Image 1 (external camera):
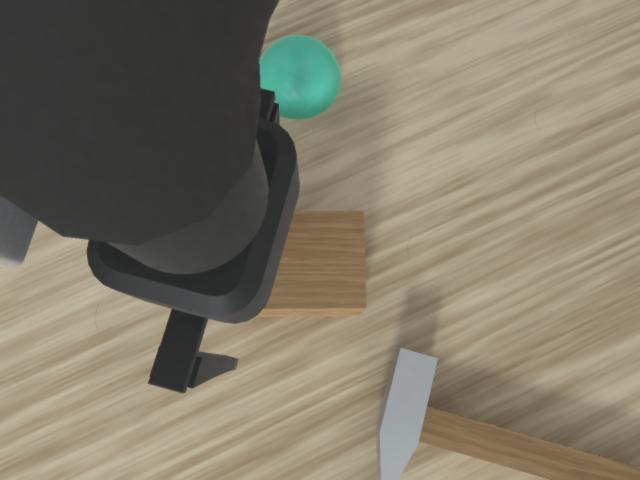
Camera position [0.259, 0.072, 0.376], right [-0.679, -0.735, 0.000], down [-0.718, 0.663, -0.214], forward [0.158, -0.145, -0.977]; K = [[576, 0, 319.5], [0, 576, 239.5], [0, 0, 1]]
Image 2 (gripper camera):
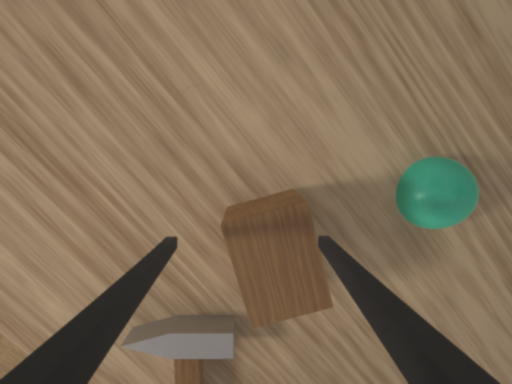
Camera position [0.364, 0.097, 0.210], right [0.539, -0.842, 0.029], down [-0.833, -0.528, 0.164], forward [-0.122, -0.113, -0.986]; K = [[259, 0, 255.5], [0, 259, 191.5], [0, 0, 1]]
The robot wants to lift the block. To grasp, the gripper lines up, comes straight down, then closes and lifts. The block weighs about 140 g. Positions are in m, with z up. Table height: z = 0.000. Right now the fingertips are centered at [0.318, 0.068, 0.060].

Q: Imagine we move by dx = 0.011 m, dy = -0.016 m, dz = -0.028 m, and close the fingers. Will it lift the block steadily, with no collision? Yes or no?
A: Yes
